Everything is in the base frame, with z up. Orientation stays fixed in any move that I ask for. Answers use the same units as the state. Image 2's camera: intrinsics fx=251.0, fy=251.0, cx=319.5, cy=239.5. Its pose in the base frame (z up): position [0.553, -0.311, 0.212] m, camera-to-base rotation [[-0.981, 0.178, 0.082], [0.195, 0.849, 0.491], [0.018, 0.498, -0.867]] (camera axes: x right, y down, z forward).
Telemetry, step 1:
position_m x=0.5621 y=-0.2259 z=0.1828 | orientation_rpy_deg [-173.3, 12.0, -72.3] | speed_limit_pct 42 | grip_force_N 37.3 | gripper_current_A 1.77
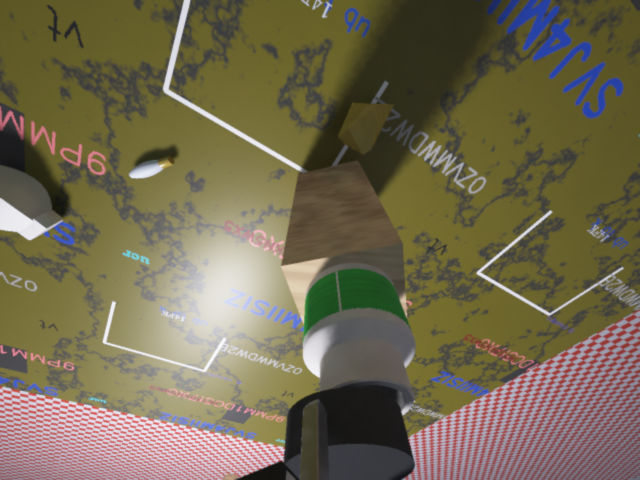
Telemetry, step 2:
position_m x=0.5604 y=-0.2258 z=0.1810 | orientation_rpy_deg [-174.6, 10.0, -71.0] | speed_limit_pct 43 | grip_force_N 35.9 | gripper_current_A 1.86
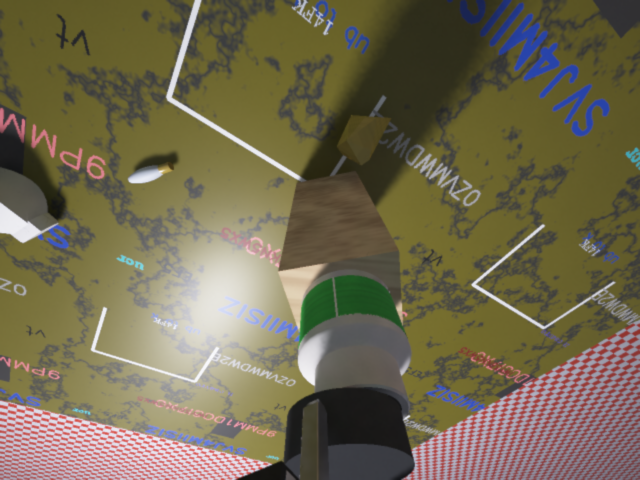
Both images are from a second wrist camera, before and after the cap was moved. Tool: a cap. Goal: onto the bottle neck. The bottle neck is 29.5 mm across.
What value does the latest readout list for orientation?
[-174.6, 10.0, -71.0]
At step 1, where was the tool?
x=0.5621 y=-0.2259 z=0.1828
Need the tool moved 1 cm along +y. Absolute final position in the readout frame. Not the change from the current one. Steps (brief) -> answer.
Now at x=0.5604 y=-0.2258 z=0.1810
Move by x=0.0000 y=0.0100 z=0.0000
x: 0.5604 + 0.0000 = 0.5604
y: -0.2258 + 0.0100 = -0.2158
z: 0.1810 + 0.0000 = 0.1810
Answer: x=0.5604 y=-0.2158 z=0.1810
